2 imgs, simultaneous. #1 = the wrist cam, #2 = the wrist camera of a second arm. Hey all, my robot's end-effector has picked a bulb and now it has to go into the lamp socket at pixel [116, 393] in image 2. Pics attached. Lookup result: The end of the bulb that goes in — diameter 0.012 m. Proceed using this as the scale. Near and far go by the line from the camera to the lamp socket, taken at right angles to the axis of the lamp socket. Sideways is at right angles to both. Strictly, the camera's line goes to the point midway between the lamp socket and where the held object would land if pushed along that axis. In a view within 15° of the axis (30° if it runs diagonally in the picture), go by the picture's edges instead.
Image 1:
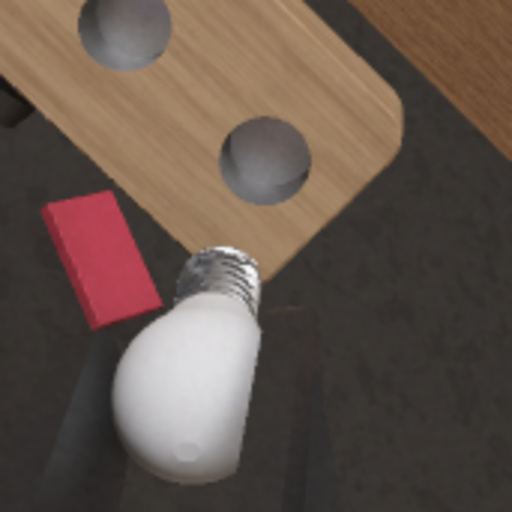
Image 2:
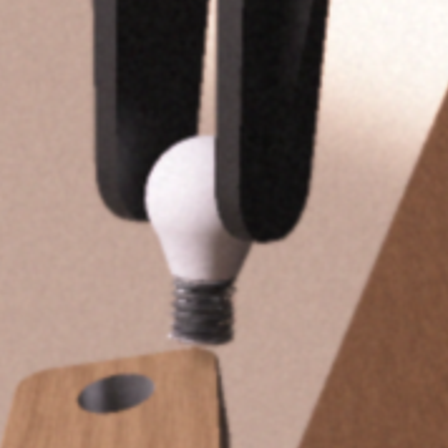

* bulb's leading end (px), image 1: x=221, y=278
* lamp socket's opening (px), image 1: x=265, y=161
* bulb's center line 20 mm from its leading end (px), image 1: x=204, y=366
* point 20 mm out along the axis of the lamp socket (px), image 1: x=249, y=197
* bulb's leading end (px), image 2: x=202, y=338
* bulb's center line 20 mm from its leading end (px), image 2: x=207, y=228
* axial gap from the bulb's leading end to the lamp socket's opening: 4.3 mm
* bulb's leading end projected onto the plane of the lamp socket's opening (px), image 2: x=205, y=359
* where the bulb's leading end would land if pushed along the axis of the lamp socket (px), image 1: x=225, y=269
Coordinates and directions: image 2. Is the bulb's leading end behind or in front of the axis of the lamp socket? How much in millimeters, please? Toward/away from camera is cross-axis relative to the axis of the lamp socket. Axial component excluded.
5.8 mm behind
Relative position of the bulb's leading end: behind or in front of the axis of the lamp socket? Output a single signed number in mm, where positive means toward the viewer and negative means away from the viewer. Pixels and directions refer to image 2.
-5.8
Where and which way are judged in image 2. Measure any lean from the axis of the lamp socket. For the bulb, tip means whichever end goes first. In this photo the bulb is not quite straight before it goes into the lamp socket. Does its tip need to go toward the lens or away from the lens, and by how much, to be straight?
Away from the lens, 11.3°
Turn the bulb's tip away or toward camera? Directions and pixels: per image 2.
away
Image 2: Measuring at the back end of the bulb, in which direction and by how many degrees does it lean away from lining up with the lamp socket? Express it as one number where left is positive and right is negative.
-11.9°
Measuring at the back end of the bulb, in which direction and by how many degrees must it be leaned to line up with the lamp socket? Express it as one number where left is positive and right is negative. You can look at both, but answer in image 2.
+11.9°
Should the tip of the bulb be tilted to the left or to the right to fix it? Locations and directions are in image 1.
The tip should be tilted to the right.
